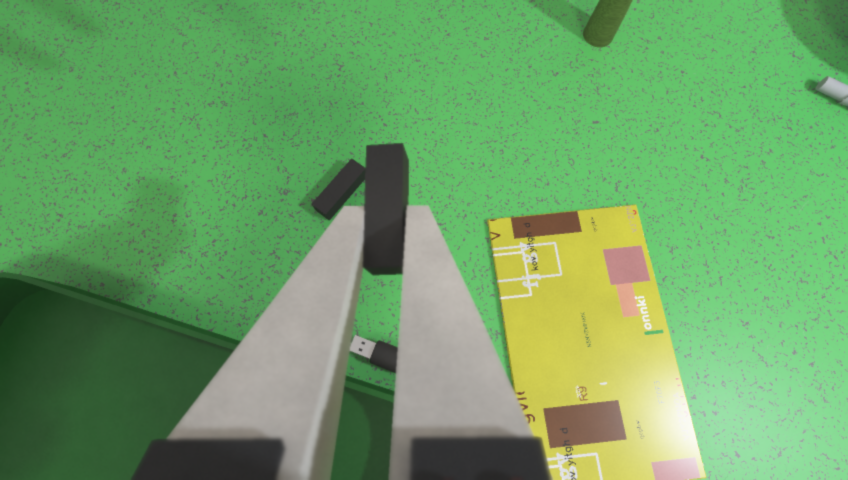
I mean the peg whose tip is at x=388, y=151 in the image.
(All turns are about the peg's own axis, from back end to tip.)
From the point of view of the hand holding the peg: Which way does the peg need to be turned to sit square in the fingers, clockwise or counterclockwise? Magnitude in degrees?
clockwise, 7°
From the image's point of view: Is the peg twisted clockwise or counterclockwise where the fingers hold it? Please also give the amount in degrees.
counterclockwise, 7°
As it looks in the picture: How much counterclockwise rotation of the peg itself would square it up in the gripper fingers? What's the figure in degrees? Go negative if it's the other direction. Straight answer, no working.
-7
